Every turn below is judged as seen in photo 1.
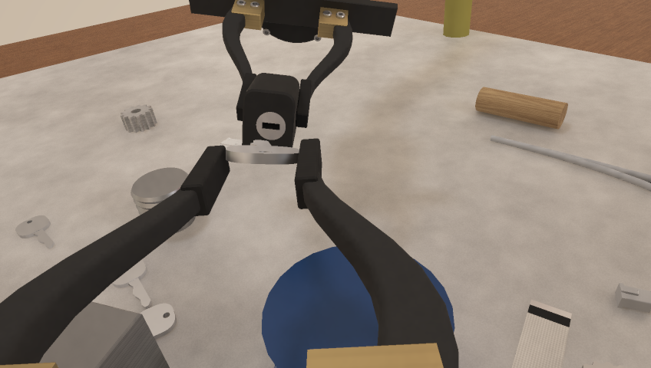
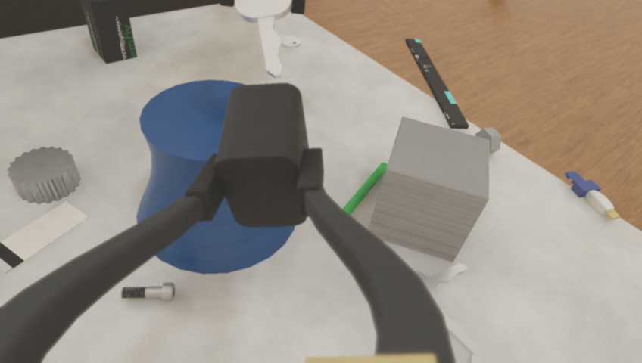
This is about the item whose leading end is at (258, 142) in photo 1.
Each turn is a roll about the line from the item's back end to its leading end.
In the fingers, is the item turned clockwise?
yes
